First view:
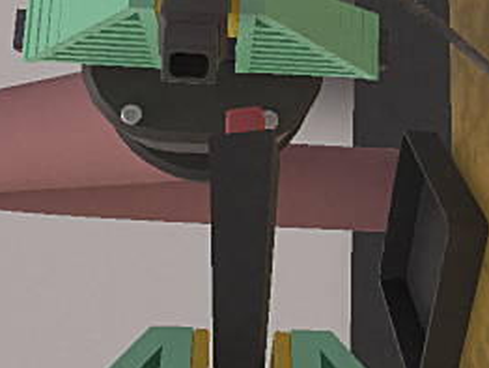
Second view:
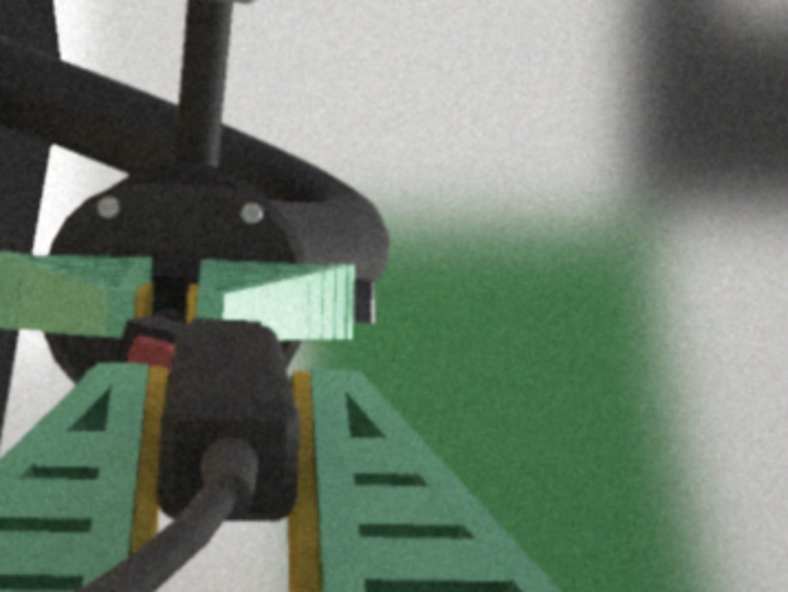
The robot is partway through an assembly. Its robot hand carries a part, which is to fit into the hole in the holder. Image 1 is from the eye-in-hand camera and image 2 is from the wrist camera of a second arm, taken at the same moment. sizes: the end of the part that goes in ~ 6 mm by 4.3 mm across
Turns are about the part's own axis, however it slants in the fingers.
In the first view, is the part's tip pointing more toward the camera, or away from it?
away
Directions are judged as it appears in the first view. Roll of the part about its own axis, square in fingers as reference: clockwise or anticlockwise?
anticlockwise
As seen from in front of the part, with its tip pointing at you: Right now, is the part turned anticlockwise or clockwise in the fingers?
clockwise
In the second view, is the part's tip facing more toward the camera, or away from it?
toward
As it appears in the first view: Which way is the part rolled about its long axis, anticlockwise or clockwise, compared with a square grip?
anticlockwise
